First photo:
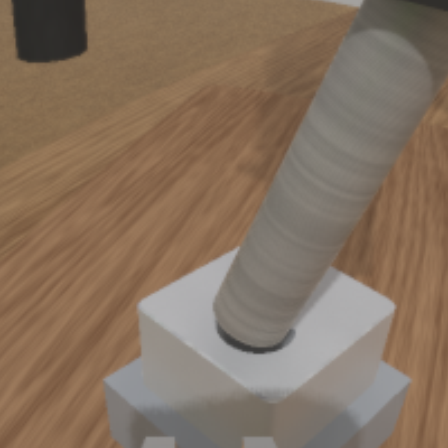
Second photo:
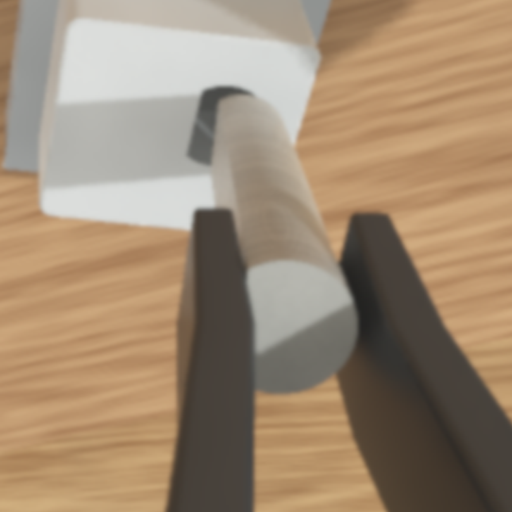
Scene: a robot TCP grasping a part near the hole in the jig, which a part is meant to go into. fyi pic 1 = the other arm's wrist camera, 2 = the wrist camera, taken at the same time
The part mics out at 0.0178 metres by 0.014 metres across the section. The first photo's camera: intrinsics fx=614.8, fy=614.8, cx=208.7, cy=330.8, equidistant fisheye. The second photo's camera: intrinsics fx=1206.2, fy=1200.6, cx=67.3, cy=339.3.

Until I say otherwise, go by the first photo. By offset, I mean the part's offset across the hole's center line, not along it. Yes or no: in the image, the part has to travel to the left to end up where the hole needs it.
No
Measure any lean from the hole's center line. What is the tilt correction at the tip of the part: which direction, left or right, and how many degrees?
Right, 18°
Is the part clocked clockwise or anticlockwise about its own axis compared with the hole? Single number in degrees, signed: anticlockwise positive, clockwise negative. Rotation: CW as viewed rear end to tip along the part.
+5
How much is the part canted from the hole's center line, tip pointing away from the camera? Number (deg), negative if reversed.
+5
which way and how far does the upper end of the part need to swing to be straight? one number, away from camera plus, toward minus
+5°
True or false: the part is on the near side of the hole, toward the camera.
True
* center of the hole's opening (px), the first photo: [256, 325]
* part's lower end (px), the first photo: [250, 315]
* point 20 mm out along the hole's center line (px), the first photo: [262, 254]
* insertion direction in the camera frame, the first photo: [-0.02, 0.75, 0.66]
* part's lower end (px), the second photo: [240, 140]
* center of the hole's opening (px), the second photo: [221, 126]
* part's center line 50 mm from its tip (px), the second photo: [258, 218]
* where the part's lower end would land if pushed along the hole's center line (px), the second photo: [237, 125]
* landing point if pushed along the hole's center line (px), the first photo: [249, 333]
